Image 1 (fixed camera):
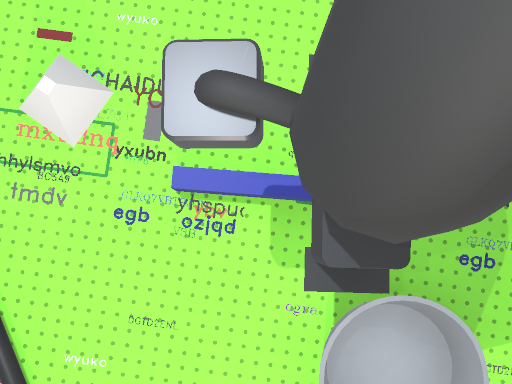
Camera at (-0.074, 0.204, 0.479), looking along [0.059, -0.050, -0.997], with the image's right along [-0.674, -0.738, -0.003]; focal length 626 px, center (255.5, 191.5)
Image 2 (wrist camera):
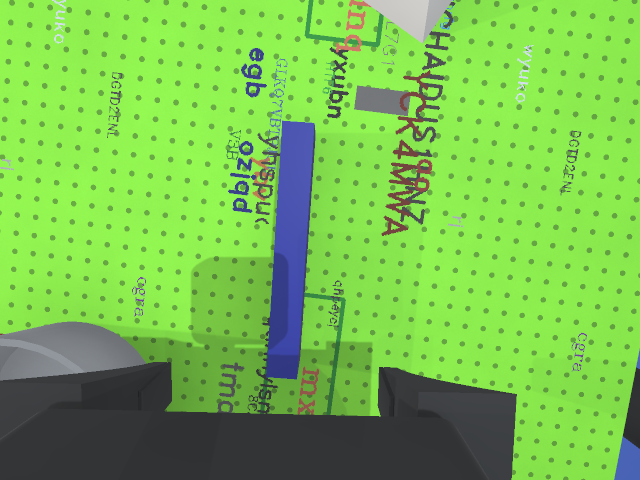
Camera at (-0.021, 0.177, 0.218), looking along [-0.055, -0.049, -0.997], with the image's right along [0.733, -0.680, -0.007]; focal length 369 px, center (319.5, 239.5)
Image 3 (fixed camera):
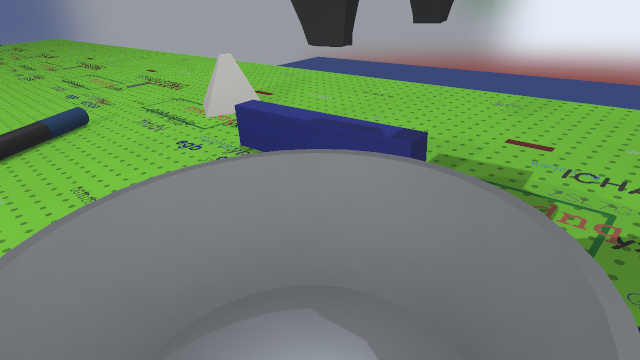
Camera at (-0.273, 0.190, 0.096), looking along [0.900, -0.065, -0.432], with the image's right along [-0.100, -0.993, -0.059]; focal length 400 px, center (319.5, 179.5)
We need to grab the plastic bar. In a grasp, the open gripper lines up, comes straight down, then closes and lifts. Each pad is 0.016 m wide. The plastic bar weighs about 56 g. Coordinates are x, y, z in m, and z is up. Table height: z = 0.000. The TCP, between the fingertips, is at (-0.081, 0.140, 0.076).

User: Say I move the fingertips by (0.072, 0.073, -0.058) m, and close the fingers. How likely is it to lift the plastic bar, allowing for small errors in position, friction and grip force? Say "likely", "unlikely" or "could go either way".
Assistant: likely

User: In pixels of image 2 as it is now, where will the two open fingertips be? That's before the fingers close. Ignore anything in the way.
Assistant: (216, 146) and (369, 149)

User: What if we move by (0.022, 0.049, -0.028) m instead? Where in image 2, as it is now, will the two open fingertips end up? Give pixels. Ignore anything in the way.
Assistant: (156, 247) and (333, 250)

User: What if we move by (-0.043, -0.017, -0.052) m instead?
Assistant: (176, 411) and (325, 414)

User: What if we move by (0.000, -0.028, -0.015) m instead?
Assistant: (229, 411) and (415, 415)

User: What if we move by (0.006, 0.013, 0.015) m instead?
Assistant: (141, 364) and (372, 369)
